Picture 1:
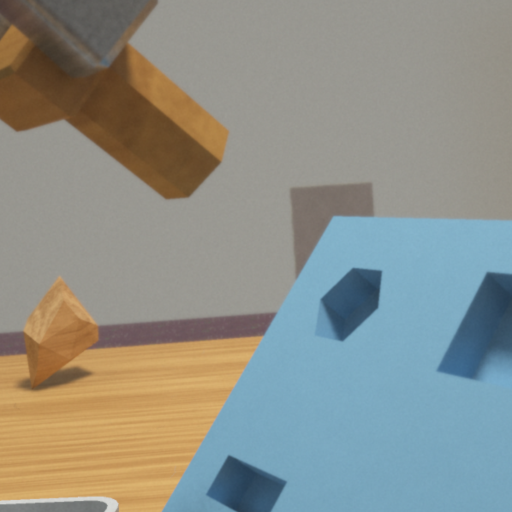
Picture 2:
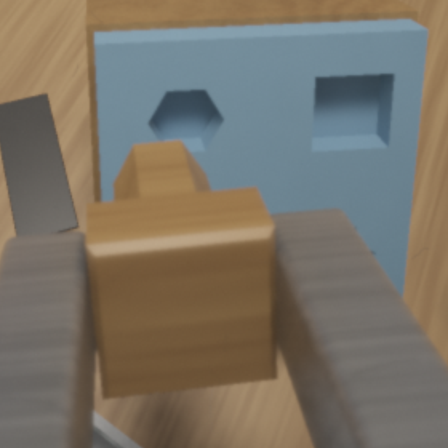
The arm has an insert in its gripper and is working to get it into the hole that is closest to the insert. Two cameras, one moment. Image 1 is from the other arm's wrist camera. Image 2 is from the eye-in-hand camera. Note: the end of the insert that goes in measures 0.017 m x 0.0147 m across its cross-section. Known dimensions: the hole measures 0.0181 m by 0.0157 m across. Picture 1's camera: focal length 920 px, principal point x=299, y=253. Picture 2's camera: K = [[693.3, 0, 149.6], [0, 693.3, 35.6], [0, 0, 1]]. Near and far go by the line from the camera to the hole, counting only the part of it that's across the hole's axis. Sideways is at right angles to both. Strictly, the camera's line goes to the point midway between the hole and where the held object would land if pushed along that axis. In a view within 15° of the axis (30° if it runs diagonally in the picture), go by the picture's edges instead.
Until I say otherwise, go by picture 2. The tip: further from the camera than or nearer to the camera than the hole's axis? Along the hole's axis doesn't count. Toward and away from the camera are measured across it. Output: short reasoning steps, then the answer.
Picture 2: tip at x=159, y=179, hole at x=186, y=121
Picture 1: tip at x=197, y=165, hole at x=348, y=303
Let g be the gap along the axis, d the offset away from picture 2's camera, and s the offset to the right in picture 2
s ≈ -8.2 mm
In picture 2 it looks 8.3 mm out along the axis: 0.41 g + 0.91 d + 0.06 s = 8.3
In picture 1 it looks 36.8 mm out along the axis: 0.83 g - 0.29 d - 0.47 s = 36.8
Solving: g = 37.2 mm, d = -7.1 mm
Answer: Nearer

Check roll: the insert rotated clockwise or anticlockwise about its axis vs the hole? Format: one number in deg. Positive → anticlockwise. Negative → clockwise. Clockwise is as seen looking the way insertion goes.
3

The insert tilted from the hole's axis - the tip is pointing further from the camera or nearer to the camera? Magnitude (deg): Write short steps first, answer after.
If it were straight, the insert would be seen about 28° from end-on
It's seen about 29° from end-on
Its back end leans 29 - 28 = 1° further from the camera, so its tip points nearer to the camera
Answer: 1° nearer

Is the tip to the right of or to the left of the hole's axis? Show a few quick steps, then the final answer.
Tip at x=159, y=179, hole at x=186, y=121
Gap along the axis ≈ 37.0 mm
Pushed straight in, it lands at x=144, y=103
Its miss has a component of 35.2 px to the left
Scale that way ≈ 4.28 px/mm
Offset = 35.2 / 4.28 = 8.2 mm
Answer: Left
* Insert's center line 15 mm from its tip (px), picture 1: x=134, y=113
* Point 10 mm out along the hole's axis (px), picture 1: x=313, y=274
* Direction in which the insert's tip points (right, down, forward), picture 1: [0.67, 0.56, 0.49]
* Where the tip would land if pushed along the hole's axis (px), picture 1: x=330, y=277

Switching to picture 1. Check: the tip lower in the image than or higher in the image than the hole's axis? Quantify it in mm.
1.7 mm higher

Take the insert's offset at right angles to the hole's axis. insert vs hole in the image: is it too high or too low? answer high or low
high
